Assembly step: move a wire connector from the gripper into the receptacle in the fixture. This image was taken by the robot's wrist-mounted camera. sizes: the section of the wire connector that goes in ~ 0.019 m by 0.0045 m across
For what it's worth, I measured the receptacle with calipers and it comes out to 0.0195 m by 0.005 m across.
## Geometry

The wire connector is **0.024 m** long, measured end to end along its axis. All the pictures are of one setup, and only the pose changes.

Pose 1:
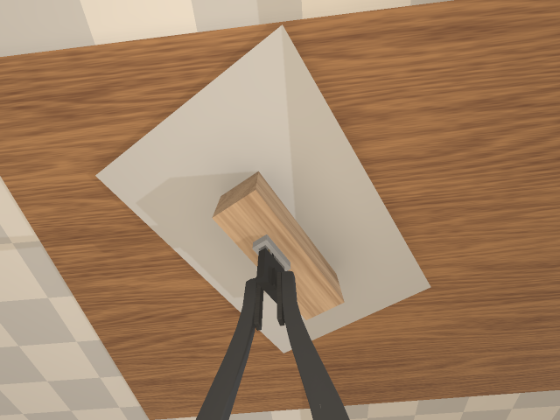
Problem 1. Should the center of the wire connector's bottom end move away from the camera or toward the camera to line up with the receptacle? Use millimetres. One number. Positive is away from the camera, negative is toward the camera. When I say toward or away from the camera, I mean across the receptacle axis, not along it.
0.2

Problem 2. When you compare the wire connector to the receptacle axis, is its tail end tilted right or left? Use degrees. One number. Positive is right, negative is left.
0.1

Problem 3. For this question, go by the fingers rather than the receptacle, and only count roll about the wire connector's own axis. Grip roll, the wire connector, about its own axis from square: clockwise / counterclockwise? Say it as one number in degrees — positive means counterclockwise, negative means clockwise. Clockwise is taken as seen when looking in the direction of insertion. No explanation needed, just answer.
19.2

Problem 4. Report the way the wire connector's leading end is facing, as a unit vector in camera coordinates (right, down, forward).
[-0.01, -0.47, 0.88]

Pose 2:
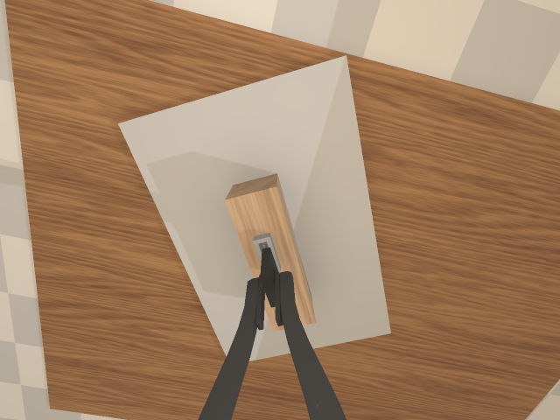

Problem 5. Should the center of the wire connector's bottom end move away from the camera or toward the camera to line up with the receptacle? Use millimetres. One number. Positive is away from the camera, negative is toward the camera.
0.0

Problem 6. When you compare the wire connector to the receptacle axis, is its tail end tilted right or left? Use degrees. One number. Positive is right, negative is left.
1.3

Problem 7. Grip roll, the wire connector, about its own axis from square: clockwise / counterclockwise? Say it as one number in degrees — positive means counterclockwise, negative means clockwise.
0.0

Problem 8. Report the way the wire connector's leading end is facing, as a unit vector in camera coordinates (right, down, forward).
[-0.01, -0.47, 0.88]

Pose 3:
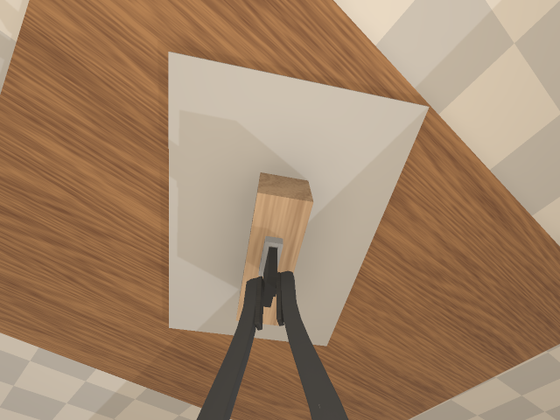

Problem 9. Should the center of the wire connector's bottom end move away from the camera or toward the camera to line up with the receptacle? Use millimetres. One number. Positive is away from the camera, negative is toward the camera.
0.1

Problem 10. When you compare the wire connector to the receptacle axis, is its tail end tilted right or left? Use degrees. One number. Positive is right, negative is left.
0.0

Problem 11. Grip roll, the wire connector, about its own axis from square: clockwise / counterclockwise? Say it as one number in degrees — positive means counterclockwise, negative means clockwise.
-25.8

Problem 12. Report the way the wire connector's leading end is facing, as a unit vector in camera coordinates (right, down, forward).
[-0.01, -0.49, 0.87]

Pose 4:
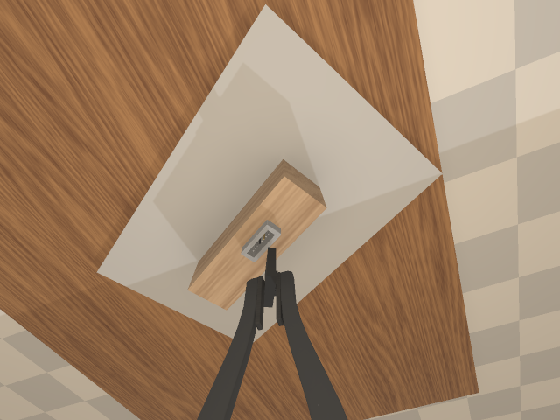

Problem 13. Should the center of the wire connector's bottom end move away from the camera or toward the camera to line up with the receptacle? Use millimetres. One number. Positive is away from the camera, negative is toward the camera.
-9.3

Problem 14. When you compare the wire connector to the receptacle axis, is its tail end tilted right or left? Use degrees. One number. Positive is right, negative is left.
0.0

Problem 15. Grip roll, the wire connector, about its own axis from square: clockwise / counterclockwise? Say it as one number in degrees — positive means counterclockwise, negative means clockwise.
-21.5

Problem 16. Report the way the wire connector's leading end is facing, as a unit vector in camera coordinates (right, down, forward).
[-0.01, -0.47, 0.88]

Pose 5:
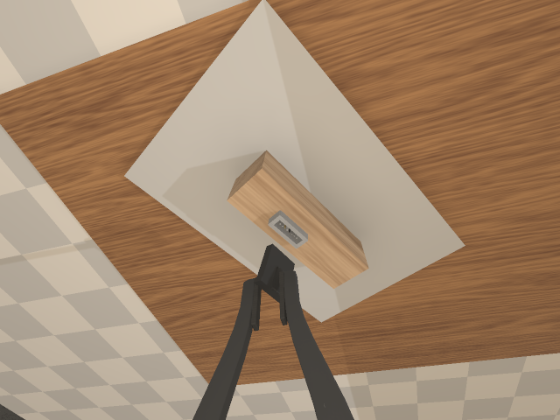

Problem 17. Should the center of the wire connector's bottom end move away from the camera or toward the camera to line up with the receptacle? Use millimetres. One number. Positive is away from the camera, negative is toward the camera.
-4.1

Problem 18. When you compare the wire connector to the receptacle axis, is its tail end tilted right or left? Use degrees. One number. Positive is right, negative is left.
-8.7

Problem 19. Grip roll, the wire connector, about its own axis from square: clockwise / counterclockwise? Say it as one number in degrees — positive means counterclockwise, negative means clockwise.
26.1

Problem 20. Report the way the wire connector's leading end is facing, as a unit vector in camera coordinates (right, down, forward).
[0.21, -0.67, 0.72]

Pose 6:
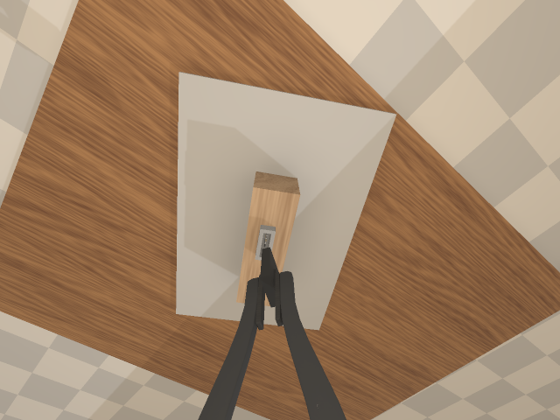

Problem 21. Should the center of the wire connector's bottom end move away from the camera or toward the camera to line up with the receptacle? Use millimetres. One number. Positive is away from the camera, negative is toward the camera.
8.6

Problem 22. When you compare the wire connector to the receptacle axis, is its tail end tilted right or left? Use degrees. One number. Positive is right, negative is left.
0.0

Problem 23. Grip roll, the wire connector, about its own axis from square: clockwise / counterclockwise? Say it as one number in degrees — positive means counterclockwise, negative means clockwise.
0.0

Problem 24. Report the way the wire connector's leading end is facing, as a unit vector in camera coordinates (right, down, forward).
[-0.01, -0.47, 0.88]

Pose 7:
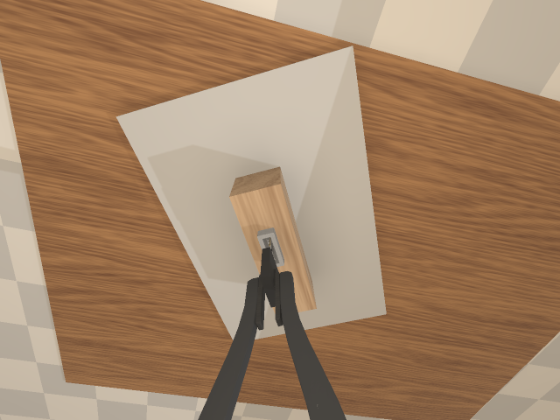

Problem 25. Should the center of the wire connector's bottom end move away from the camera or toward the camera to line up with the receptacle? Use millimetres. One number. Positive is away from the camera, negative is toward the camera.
0.0

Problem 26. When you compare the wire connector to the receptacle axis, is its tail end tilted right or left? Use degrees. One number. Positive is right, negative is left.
0.0

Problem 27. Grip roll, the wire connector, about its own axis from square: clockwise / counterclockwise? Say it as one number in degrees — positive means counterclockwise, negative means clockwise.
0.0

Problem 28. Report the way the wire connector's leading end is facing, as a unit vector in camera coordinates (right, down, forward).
[-0.01, -0.47, 0.88]
